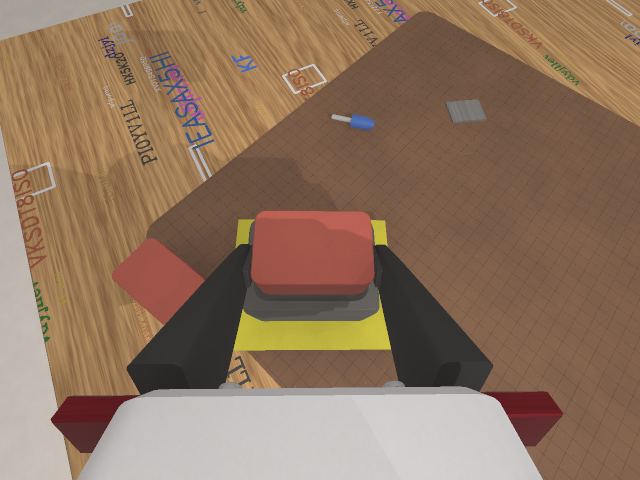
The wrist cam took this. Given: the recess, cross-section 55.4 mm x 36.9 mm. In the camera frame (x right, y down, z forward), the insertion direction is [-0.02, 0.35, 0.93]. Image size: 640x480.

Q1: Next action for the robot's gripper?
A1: It's lined up and straight, so push it straight in.
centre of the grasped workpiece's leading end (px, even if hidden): [313, 261]
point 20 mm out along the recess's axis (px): [311, 250]
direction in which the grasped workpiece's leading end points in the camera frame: [-0.02, 0.36, 0.93]
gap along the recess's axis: 4 mm
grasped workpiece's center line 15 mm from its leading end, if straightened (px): [313, 252]
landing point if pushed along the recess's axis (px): [313, 263]
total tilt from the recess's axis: 0°
